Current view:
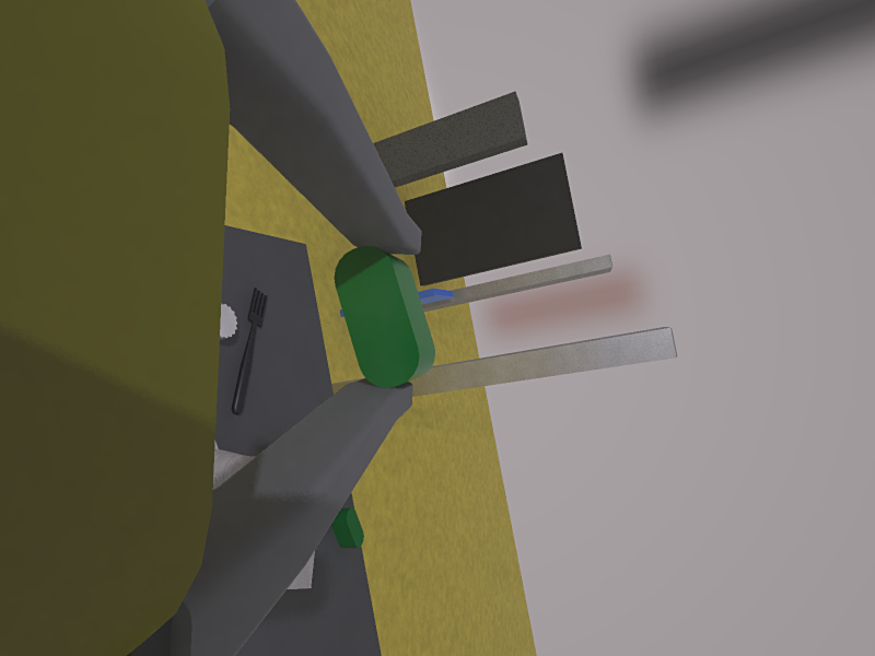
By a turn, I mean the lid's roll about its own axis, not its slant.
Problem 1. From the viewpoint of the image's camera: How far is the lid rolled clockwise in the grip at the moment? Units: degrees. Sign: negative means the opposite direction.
-21
